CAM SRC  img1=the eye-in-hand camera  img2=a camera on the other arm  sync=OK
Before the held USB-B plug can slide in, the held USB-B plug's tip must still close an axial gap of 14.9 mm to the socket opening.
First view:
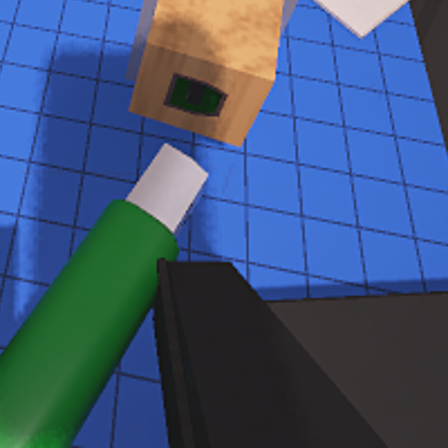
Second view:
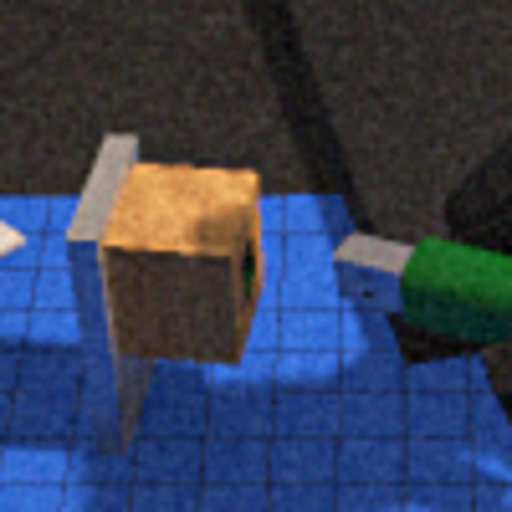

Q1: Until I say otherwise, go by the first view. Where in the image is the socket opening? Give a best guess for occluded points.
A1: (195, 97)

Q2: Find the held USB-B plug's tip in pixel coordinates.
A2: (183, 170)

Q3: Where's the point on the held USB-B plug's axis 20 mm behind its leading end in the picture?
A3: (111, 282)

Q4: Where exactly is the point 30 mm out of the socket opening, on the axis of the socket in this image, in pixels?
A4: (158, 280)

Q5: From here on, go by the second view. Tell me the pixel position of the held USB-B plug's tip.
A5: (345, 261)

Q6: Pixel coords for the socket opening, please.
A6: (248, 270)

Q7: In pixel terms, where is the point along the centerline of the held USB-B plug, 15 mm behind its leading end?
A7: (434, 284)

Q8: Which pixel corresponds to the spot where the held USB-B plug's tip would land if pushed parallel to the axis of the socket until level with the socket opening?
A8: (247, 253)

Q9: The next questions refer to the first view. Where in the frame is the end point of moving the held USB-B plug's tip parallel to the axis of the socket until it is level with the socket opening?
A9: (200, 87)

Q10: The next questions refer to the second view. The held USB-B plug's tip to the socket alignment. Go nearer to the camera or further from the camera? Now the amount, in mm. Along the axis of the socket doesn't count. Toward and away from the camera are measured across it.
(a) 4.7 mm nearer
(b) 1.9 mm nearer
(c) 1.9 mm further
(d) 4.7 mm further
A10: c

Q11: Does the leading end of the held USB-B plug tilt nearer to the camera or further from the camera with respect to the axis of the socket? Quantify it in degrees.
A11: 17° further

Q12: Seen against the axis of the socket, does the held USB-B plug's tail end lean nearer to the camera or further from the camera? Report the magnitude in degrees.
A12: 17° nearer

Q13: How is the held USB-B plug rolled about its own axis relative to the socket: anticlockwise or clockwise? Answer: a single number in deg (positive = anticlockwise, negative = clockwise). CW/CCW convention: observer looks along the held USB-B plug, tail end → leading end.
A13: 4

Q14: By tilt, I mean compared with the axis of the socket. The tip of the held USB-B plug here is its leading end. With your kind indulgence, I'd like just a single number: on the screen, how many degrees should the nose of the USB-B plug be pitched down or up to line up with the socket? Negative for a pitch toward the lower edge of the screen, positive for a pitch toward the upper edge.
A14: -8°

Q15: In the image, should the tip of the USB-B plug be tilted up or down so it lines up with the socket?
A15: down

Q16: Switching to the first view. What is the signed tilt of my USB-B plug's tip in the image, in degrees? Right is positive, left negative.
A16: 18°

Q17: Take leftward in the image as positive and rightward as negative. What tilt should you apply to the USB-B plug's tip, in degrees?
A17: 18°
